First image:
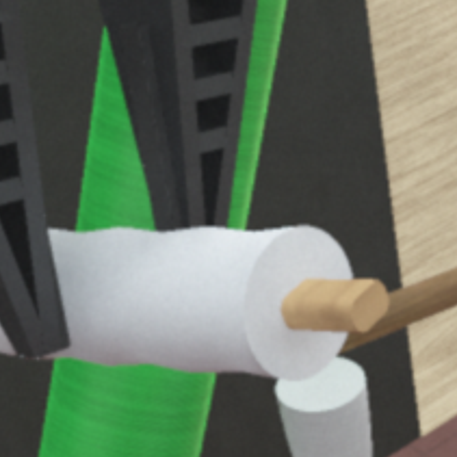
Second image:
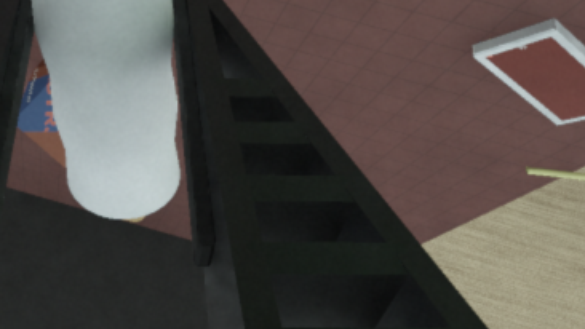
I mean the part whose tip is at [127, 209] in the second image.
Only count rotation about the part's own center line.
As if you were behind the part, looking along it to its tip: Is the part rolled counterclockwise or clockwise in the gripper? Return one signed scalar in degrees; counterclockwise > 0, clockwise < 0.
-17
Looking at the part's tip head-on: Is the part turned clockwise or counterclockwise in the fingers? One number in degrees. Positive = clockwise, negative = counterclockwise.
-17
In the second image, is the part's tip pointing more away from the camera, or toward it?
Away
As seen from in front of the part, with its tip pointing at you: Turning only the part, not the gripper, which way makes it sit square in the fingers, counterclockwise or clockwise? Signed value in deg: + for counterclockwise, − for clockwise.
-17
